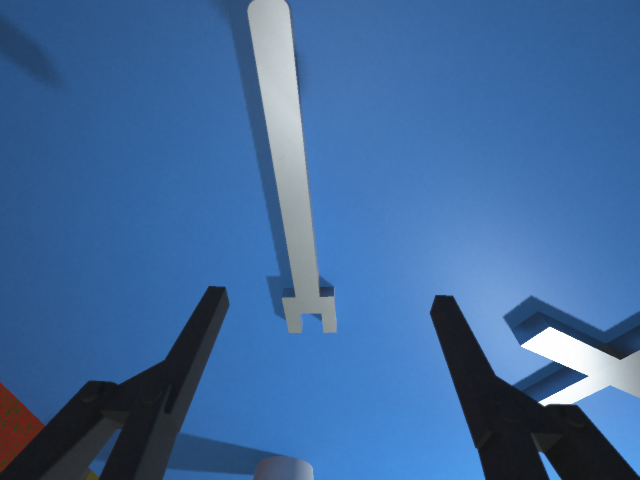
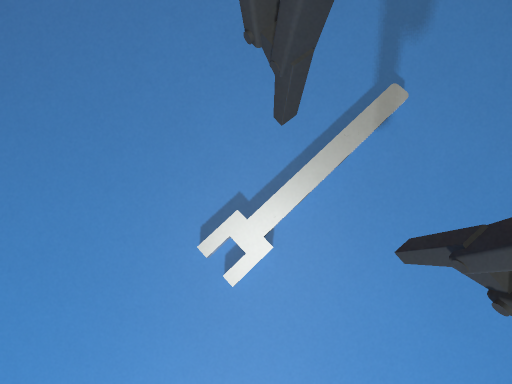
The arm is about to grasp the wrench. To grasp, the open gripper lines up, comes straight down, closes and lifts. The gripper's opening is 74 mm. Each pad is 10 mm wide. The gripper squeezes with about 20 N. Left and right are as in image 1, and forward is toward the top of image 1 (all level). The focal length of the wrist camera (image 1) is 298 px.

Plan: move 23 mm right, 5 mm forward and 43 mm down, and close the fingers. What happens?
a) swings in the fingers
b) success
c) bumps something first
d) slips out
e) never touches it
c

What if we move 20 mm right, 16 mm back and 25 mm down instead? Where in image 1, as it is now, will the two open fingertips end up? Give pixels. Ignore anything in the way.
(292, 283) and (453, 290)

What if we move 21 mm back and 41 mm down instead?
(258, 267) and (402, 272)

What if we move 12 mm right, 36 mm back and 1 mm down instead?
(269, 354) and (441, 362)

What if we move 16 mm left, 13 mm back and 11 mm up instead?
(181, 343) and (387, 352)

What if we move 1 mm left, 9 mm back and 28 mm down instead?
(246, 266) and (408, 272)

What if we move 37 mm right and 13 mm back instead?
(328, 323) and (523, 332)
